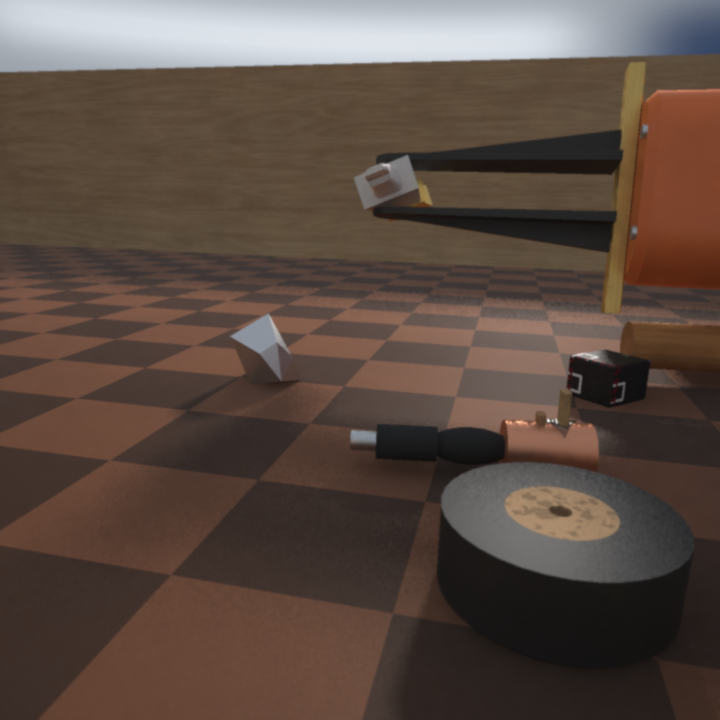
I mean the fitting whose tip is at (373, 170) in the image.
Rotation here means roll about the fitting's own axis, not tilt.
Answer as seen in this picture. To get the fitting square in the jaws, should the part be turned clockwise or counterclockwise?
clockwise
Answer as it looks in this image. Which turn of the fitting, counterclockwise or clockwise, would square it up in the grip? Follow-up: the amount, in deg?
22.7° clockwise
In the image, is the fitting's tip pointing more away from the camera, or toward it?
toward
